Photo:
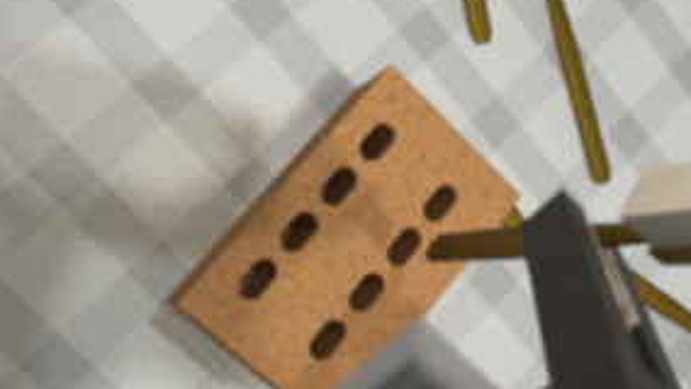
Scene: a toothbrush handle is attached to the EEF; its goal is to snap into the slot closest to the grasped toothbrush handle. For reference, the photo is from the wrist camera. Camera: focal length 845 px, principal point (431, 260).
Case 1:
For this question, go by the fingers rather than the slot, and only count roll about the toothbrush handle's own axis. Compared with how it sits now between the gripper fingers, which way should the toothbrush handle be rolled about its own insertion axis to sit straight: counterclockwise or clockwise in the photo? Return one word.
clockwise
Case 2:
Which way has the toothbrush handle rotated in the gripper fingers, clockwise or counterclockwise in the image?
Counterclockwise
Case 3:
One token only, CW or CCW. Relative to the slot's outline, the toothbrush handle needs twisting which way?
CW
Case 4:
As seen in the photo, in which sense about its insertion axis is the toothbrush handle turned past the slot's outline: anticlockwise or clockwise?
anticlockwise
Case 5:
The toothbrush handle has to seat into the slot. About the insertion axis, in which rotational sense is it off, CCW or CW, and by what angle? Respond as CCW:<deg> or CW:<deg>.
CCW:9
